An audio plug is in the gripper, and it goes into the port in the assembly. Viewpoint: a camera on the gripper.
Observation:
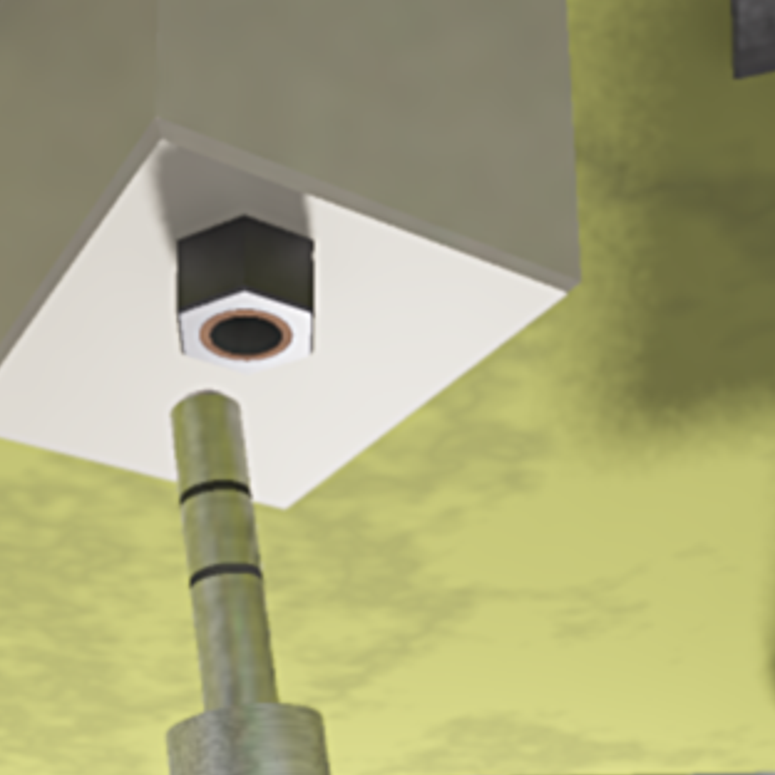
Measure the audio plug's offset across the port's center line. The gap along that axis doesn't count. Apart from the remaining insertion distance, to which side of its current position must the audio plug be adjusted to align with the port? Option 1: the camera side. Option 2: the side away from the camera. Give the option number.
1
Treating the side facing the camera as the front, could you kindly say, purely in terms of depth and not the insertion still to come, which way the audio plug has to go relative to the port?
Toward the front
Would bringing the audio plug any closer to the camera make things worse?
No
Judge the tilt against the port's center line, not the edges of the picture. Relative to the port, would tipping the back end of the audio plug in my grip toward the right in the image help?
No
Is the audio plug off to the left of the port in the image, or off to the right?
It's off to the left.
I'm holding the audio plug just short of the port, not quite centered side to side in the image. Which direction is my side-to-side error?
Leftward.
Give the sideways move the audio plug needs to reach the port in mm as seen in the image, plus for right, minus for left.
+4 mm
